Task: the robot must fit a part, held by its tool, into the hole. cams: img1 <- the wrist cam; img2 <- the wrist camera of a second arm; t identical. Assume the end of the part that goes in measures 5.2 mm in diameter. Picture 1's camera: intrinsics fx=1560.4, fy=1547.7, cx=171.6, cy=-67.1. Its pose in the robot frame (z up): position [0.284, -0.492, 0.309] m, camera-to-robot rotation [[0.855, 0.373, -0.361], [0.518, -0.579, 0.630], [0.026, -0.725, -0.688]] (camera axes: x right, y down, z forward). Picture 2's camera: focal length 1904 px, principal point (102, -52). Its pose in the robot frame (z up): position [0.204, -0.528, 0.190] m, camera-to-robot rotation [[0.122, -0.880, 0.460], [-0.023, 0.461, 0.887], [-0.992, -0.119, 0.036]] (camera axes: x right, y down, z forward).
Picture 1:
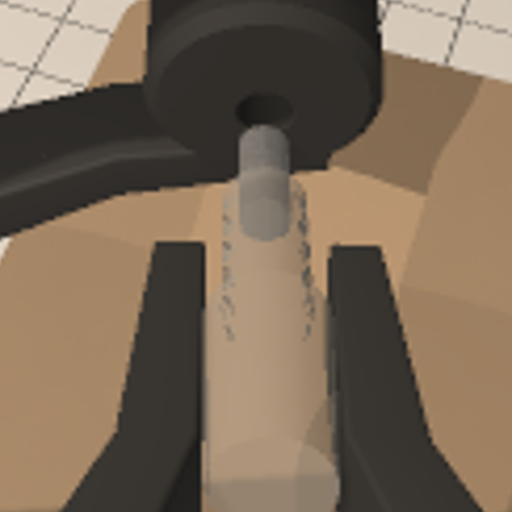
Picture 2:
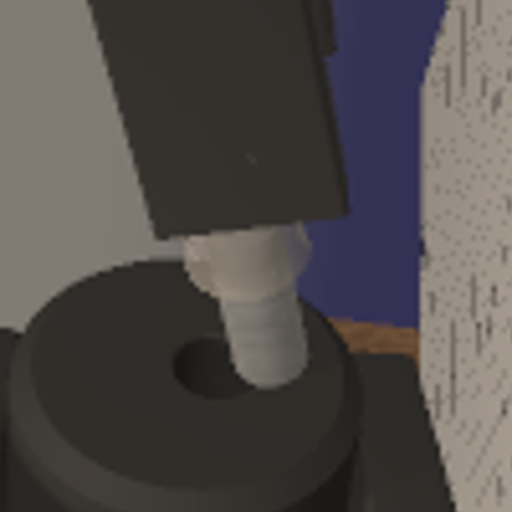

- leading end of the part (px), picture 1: (263, 145)
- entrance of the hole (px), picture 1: (265, 113)
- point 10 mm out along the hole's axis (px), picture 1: (264, 187)
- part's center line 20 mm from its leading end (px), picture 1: (266, 266)
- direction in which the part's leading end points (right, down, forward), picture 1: [0.04, -0.45, 0.89]
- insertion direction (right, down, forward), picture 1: [0.05, -0.65, 0.75]
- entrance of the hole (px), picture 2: (216, 366)
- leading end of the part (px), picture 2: (272, 360)
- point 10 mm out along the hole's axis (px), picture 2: (226, 261)
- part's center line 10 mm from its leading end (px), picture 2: (248, 254)
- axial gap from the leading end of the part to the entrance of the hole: 1.0 mm
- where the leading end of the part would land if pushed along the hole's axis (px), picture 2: (270, 370)
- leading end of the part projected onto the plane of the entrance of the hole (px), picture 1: (263, 138)

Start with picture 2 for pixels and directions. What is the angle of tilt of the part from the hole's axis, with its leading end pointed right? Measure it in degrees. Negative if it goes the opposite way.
14

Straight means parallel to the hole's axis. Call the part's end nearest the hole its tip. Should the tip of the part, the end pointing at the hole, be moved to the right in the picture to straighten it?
No
